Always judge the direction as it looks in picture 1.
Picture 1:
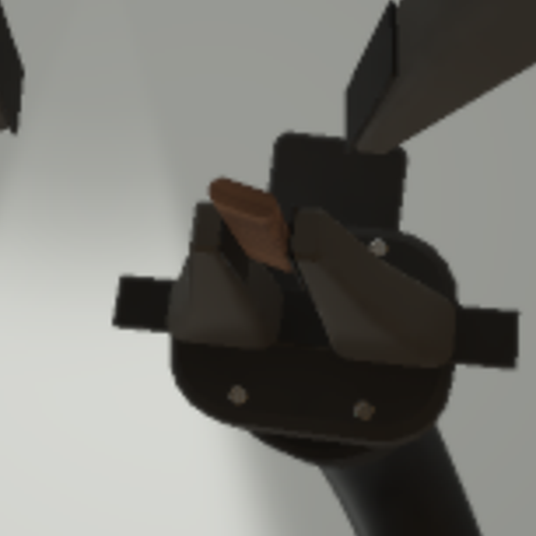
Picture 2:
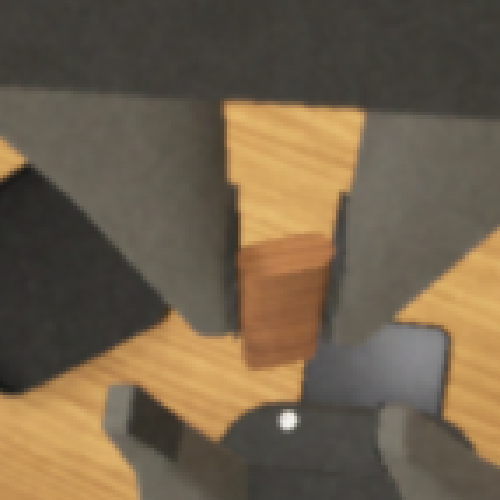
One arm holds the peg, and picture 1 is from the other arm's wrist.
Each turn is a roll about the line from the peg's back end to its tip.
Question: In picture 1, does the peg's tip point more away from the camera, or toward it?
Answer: Toward

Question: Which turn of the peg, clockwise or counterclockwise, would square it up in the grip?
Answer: Counterclockwise

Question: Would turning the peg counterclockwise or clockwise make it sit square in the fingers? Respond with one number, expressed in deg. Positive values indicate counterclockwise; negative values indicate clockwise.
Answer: 15
